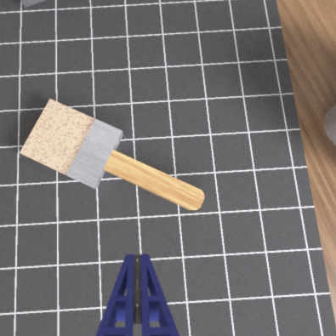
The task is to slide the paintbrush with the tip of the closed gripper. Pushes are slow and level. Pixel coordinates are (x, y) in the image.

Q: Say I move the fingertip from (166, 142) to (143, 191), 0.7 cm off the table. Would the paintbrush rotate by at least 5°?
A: Yes.
